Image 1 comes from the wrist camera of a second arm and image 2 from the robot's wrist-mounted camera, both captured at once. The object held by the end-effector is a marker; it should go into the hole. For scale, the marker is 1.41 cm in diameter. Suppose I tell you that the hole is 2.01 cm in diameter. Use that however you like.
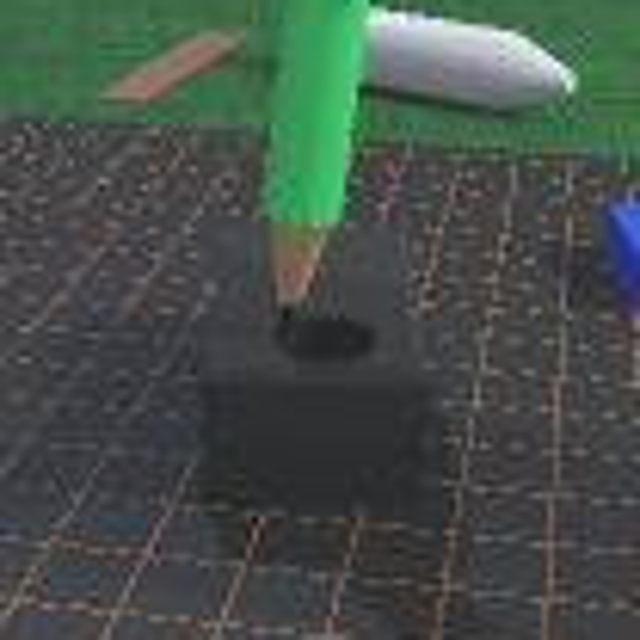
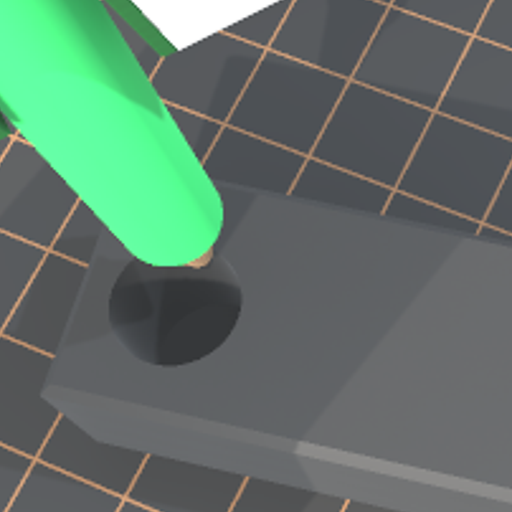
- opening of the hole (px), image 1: [323, 338]
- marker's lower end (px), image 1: [286, 330]
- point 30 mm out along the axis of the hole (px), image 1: [327, 182]
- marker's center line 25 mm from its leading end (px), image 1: [302, 199]
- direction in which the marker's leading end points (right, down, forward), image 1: [-0.13, 0.94, 0.32]
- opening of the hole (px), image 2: [175, 302]
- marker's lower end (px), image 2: [206, 264]
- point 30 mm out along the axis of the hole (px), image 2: [106, 213]
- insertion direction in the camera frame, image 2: [0.02, 0.31, 0.95]
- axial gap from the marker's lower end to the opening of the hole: 0.2 mm
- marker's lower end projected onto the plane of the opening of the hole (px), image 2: [206, 265]
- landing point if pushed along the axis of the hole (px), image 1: [286, 331]
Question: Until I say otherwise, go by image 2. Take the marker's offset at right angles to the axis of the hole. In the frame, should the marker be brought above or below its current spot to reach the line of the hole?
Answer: Below
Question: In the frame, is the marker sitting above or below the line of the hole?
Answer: Above
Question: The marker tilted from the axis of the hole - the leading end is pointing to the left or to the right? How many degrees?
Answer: 3° left
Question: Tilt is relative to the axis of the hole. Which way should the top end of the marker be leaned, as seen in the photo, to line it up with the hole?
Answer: Left
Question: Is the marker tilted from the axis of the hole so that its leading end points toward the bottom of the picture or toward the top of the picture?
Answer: up
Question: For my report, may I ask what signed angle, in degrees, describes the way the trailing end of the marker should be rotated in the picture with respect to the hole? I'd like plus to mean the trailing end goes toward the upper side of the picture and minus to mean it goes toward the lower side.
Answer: +7°
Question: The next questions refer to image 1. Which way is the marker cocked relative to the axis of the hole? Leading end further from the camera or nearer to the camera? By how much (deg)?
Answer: 5° nearer
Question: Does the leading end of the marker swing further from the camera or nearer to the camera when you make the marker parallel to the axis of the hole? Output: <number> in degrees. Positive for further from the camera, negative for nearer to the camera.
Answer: 5
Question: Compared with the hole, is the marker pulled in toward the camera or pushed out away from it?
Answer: Pushed out
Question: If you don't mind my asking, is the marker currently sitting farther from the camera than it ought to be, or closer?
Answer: farther
